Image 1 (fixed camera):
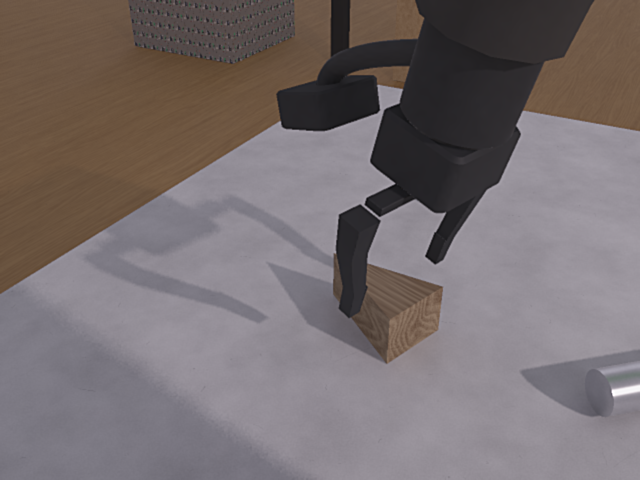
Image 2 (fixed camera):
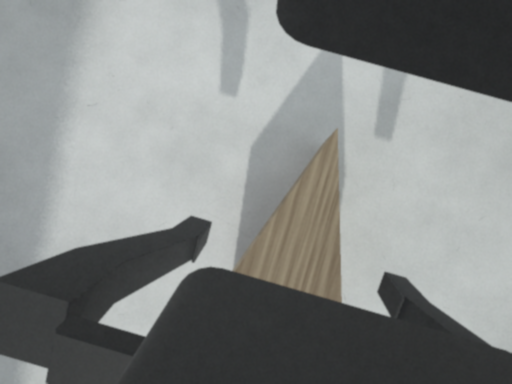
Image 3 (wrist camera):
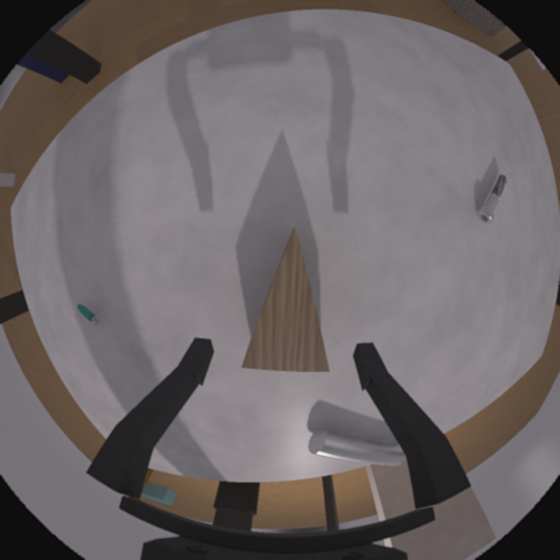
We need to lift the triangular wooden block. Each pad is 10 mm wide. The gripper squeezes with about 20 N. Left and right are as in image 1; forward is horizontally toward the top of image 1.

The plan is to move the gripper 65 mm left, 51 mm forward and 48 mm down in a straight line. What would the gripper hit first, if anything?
The table
